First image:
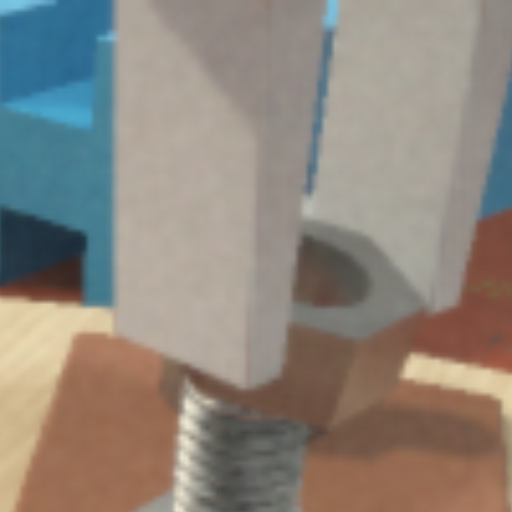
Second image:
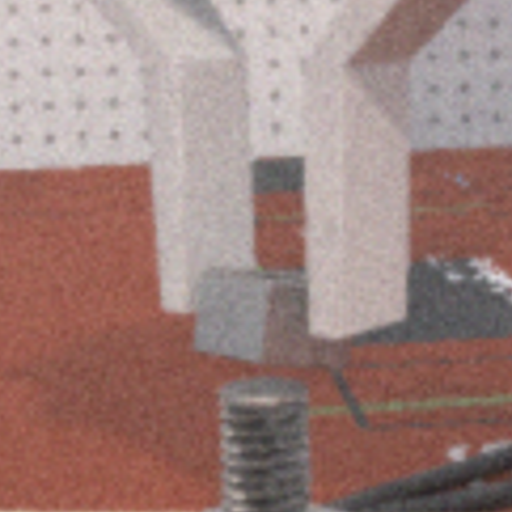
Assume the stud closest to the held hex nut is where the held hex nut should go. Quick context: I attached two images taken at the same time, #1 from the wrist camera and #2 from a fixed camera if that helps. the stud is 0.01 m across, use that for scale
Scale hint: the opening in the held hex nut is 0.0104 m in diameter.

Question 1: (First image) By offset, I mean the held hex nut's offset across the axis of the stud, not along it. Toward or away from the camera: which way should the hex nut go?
Away from the camera

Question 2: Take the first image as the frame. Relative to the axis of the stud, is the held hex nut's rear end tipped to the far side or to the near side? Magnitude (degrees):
7° to the near side

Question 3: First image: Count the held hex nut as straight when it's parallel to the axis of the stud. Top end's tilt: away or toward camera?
toward

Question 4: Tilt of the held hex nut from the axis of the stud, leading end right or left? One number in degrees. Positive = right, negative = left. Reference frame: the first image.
-8

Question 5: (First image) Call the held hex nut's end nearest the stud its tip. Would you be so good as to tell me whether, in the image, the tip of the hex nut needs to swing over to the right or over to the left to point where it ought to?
It needs to swing 8° over to the right.
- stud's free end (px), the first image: x=249, y=383
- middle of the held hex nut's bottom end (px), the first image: x=271, y=358
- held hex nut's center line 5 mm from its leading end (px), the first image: x=288, y=305
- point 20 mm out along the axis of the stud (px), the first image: x=278, y=145
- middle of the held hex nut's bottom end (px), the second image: x=273, y=356
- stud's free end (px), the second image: x=263, y=387
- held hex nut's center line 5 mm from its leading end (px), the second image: x=278, y=309
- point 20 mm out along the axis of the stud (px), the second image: x=256, y=201
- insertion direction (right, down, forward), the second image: [0.03, 1.00, -0.02]
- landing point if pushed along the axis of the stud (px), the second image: x=274, y=384
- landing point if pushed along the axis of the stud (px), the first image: x=267, y=392

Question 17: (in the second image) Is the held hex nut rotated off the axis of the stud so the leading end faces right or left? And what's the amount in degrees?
8° left

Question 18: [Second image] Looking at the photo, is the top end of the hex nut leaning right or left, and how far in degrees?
Right, 8°
